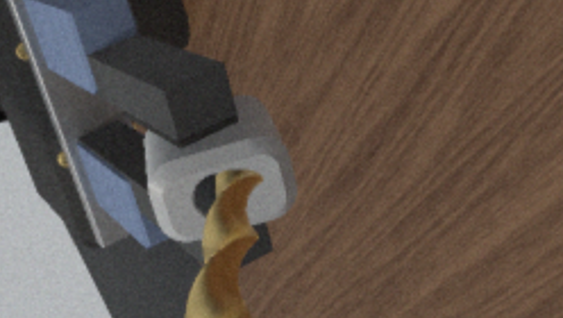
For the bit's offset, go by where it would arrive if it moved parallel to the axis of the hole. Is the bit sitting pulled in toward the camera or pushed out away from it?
Pulled in toward the camera, 6.7 mm.
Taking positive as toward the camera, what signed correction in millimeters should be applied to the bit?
-6.7 mm
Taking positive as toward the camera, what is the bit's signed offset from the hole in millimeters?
+6.7 mm
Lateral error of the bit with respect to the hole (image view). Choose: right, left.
Right
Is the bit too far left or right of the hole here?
right
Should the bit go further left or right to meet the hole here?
left
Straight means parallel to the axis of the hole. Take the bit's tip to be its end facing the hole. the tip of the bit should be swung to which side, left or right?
left
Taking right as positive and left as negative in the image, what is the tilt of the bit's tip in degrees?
11°
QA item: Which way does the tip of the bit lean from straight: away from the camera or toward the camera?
The tip leans 4° away from the camera.
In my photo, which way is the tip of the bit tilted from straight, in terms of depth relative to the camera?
Away from the camera
